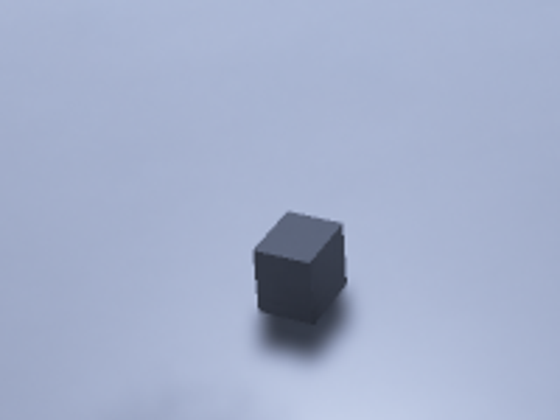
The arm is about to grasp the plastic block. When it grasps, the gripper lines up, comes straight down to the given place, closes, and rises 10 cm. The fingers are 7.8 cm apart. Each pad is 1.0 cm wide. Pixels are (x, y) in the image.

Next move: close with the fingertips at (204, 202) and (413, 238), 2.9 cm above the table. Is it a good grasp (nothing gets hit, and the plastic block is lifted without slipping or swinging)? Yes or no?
No
